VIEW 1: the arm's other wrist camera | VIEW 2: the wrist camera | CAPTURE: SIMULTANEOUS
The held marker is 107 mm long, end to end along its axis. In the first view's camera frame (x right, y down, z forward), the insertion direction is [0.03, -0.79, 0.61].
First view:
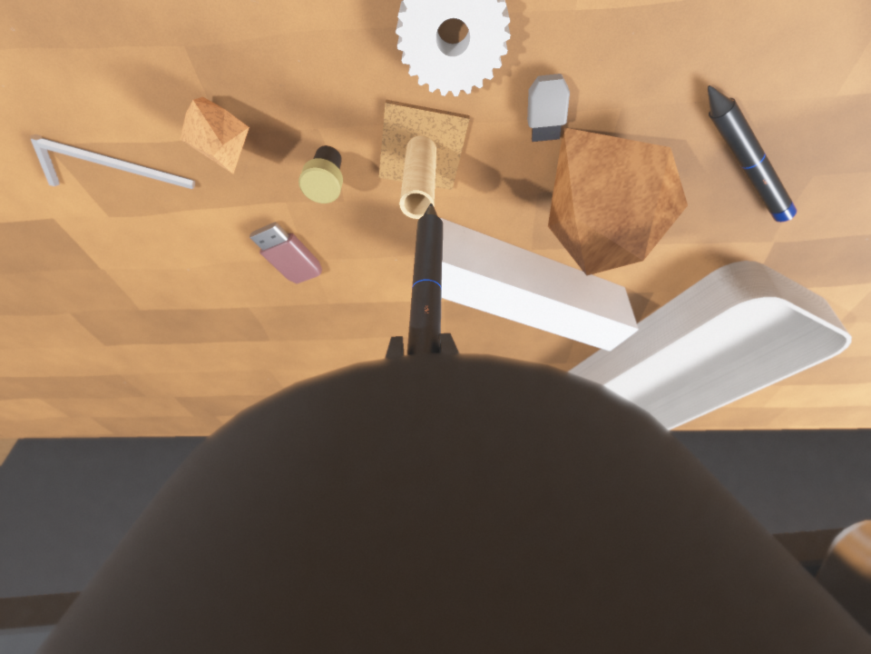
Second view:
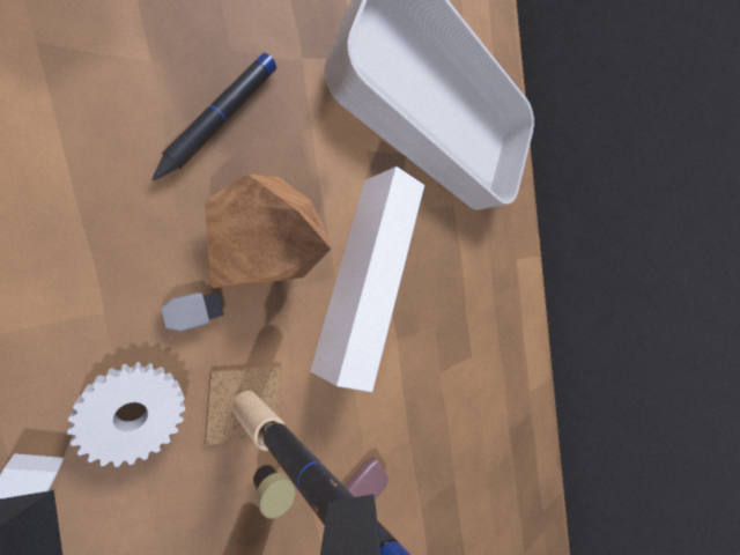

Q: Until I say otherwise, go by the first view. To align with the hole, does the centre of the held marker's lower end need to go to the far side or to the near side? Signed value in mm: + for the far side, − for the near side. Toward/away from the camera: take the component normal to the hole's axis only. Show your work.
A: The first view: leading end at (431, 204), hole at (416, 204)
The second view: leading end at (265, 424), hole at (270, 433)
Let g be the gap along the axis, d the offset away from the first view's camera, and s the offset to the right in the first view
s ≈ 6.6 mm
In the first view it looks -1.0 mm out along the axis: 0.6 g + 0.8 d - 0.02 s = -1.0
In the second view it looks 1.2 mm across the axis (right is positive): 0.84 d + 0.54 s = 1.2
Solving: g = 2.3 mm, d = -2.8 mm
=> +2.8
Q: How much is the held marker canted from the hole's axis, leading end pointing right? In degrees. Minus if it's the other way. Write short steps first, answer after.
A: Leading end at (431, 204)
50 mm back along its center line: (427, 282)
If it were straight, that would be at (427, 282)
The difference has a component of 0.0 px right
At about 2.54 px/mm, that's 0.0 / 2.54 = 0.0 mm
Its rear end leans asin(0.0 / 50) = 0° that way
=> 0
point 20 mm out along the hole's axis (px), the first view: (414, 232)
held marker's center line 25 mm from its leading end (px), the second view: (283, 445)
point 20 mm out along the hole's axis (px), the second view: (284, 450)
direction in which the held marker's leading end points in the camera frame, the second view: [-0.56, 0.00, 0.83]
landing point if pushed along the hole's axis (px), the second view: (264, 422)
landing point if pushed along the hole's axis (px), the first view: (431, 200)
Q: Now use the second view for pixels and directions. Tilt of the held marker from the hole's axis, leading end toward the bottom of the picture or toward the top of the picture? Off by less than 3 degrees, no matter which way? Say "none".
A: none
